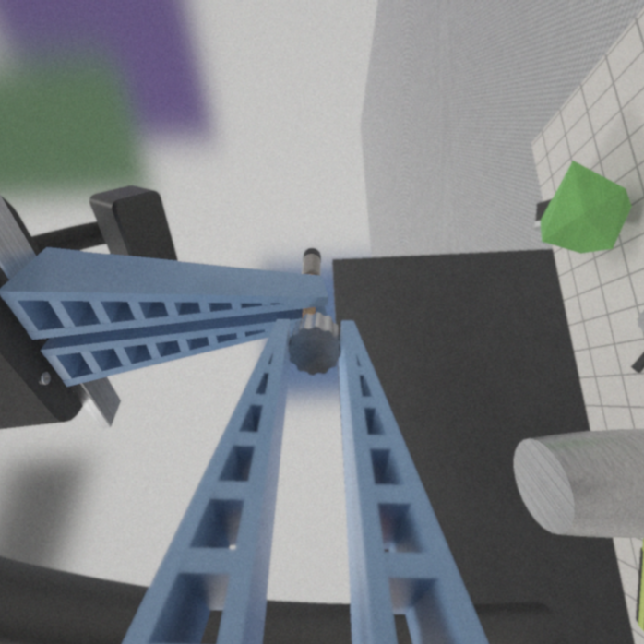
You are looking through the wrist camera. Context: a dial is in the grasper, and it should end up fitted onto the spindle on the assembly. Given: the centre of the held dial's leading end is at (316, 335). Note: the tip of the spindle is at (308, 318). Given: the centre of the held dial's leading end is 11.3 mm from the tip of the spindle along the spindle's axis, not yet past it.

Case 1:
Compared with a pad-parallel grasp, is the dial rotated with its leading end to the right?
yes

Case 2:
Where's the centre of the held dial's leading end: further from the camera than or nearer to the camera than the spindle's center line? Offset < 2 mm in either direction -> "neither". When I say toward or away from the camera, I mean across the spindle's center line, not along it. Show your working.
Leading end at (316, 335), spindle at (308, 318)
Gap along the axis ≈ 11.3 mm
Pushed straight on, it lands at (316, 317)
Its miss has a component of 0.7 px nearer to the camera
Scale that way ≈ 1.91 px/mm
Offset = 0.7 / 1.91 = 0.4 mm
Answer: neither

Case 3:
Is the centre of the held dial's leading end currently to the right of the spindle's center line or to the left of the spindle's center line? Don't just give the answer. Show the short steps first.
Leading end at (316, 335), spindle at (308, 318)
Gap along the axis ≈ 11.3 mm
Pushed straight on, it lands at (316, 317)
Its miss has a component of 7.7 px to the right
Scale that way ≈ 2.39 px/mm
Offset = 7.7 / 2.39 = 3.2 mm
Answer: right

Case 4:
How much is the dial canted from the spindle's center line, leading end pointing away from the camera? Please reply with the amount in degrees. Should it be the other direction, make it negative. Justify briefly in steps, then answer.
If it were straight, the dial would be seen about 40° from end-on
It's seen about 23° from end-on
Its rear end leans 40 - 23 = 17° nearer to the camera, so its leading end points further from the camera
Answer: +17

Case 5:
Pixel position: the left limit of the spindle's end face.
(302, 318)

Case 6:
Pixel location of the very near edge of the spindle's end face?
(308, 313)

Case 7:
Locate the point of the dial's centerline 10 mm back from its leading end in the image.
(314, 346)

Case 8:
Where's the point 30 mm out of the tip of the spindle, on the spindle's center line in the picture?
(306, 370)

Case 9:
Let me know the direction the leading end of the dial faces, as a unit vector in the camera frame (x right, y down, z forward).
[0.05, -0.38, 0.93]
